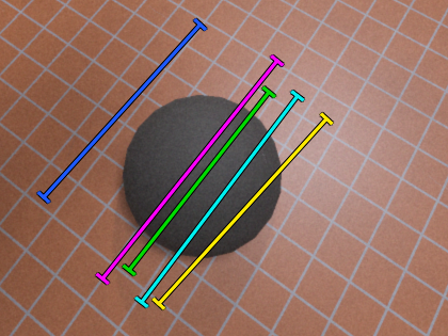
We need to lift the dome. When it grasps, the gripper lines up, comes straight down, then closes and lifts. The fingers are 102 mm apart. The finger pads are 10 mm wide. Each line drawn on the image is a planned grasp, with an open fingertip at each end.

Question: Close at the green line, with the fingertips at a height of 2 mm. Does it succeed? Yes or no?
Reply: Yes
